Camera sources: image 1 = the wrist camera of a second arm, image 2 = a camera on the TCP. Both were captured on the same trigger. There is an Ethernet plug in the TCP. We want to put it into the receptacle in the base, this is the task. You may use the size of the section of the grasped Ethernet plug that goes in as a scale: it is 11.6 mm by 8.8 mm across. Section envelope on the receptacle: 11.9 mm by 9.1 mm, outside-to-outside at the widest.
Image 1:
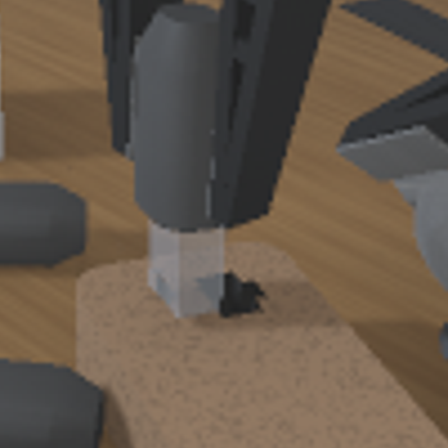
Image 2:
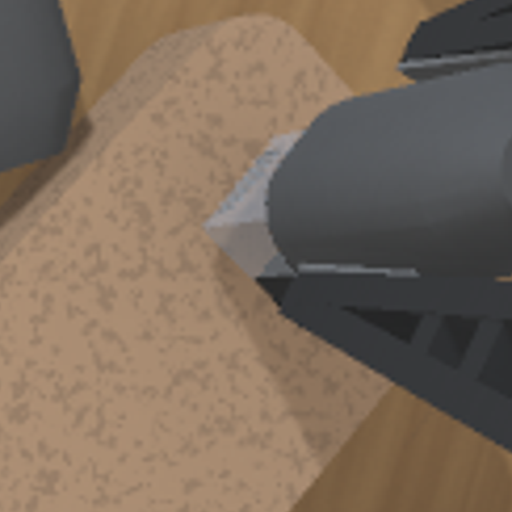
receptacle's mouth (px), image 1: (228, 294)
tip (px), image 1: (183, 298)
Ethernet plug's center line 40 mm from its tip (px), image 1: (189, 47)
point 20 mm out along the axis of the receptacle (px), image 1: (236, 180)
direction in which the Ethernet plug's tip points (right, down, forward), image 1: [-0.06, 0.86, 0.50]
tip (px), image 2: (261, 207)
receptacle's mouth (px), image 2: (318, 259)
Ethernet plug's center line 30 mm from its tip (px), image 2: (441, 179)
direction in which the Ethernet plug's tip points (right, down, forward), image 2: [-0.55, 0.08, 0.83]
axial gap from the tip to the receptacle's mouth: 1.5 mm
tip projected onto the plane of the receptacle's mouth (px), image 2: (255, 207)
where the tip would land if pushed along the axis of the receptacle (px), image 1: (182, 306)
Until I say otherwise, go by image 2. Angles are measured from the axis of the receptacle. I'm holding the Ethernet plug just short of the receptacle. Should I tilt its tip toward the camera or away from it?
Away from the camera.
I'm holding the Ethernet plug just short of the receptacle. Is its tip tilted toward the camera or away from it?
Toward the camera.
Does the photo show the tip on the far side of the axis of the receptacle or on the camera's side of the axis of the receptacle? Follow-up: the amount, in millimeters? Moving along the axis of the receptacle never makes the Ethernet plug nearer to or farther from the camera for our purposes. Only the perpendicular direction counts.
camera's side, 6.4 mm
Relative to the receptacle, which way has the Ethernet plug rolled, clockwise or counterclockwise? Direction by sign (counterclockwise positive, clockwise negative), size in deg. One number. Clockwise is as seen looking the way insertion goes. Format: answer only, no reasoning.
1
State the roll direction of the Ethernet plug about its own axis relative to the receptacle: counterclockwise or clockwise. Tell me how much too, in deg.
counterclockwise, 1 degree
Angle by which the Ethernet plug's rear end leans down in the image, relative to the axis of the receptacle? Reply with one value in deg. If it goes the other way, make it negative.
-3
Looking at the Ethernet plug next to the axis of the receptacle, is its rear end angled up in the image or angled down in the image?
up
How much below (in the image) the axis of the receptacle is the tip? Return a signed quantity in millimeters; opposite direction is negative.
-5.0
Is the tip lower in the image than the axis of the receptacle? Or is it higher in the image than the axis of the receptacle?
higher
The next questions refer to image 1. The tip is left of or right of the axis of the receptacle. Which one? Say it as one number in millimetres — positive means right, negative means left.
-6.9
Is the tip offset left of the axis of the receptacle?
yes
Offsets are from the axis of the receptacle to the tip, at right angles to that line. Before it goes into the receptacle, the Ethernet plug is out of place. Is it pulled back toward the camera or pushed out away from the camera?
Pulled back
